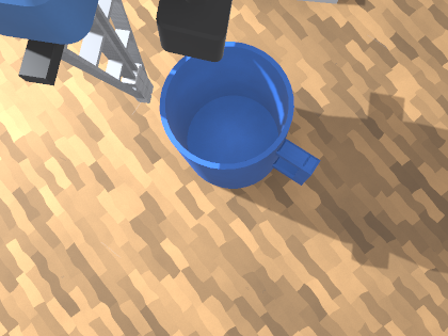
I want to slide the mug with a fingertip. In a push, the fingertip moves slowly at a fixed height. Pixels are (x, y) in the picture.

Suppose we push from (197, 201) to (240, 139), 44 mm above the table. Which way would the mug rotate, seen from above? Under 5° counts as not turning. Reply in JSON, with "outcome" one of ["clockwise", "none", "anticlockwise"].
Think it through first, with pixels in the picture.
In the picture, it goes mostly up.
The center of mass is at (237, 131). Projected to the push's height, it's at (236, 125).
The push's line passes right of the center of mass.
Pushing up, right of the center of mass, turns it counterclockwise.
Answer: {"outcome": "anticlockwise"}
